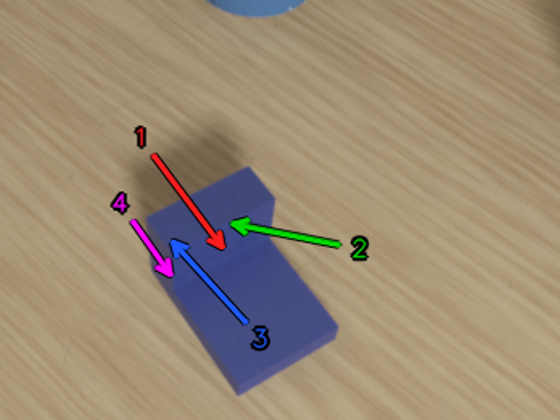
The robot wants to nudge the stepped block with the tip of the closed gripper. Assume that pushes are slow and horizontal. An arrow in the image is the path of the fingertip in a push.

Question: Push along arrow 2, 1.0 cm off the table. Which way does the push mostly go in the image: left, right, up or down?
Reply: left

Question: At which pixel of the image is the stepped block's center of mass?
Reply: (229, 269)

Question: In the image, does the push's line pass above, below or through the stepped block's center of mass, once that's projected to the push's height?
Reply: Above it

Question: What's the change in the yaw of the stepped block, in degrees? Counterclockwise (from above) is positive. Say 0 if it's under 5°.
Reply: 35
